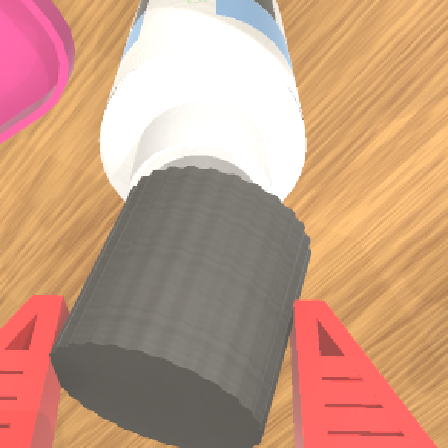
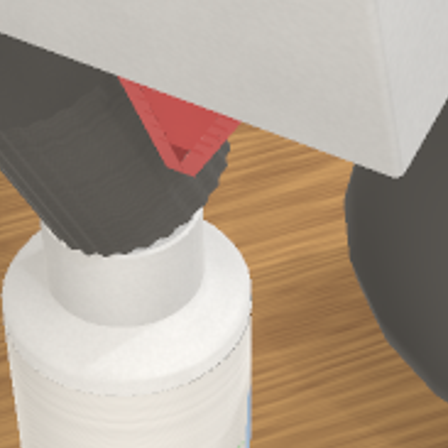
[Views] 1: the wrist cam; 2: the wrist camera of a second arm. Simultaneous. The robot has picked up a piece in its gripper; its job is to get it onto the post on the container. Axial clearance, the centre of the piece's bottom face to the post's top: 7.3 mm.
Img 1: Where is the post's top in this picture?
[200, 207]

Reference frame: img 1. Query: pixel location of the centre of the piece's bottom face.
[217, 231]

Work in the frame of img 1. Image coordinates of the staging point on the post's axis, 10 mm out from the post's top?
[198, 241]

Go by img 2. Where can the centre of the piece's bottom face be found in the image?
[136, 171]

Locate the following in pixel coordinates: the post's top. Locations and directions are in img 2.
[120, 198]

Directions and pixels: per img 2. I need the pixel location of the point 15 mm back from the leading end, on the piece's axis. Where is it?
[91, 112]

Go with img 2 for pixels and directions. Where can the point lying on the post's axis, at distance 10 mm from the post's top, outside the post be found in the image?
[117, 152]

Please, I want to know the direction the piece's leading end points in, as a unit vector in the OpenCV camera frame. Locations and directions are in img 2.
[0.43, 0.57, 0.69]

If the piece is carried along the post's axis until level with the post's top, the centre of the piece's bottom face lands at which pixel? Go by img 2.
[137, 205]

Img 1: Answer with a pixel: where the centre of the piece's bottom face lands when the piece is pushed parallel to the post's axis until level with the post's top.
[217, 206]

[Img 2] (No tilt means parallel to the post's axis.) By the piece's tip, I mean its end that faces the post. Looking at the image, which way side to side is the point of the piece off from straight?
Right

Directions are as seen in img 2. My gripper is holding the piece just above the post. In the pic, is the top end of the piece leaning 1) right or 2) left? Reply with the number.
2

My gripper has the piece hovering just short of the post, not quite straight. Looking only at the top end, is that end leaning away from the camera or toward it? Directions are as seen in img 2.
Toward the camera.

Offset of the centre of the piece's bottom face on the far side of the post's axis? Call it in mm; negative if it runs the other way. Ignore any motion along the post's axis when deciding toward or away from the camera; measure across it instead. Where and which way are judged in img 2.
-1.7

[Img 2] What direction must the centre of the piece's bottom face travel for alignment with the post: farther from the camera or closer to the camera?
Farther
